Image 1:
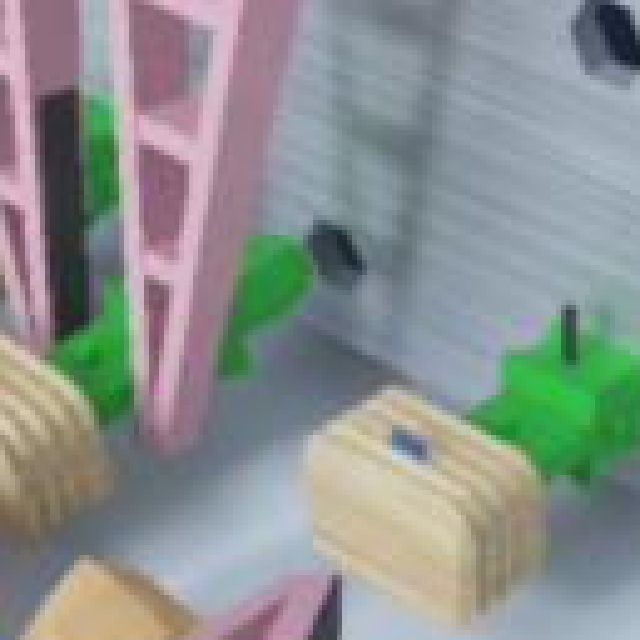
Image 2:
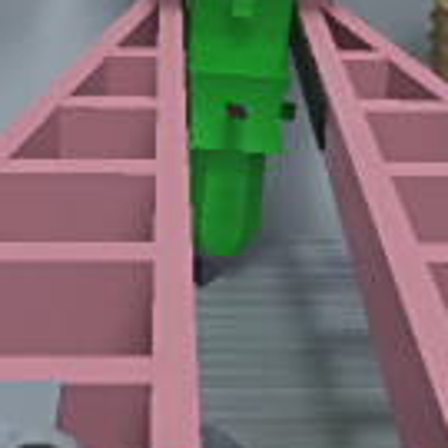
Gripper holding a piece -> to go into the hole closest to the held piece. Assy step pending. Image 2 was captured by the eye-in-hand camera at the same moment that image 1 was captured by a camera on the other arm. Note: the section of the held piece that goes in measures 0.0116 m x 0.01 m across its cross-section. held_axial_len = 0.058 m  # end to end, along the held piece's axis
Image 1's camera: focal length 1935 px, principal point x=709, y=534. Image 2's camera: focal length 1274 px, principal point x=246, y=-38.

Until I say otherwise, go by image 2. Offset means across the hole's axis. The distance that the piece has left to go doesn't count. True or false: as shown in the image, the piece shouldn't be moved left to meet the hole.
False
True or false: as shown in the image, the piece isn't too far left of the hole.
True
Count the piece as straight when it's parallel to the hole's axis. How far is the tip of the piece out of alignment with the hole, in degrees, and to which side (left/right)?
4 degrees, left
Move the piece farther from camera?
No
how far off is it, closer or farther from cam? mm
farther, 1.3 mm
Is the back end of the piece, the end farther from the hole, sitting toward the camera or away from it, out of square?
Away from it
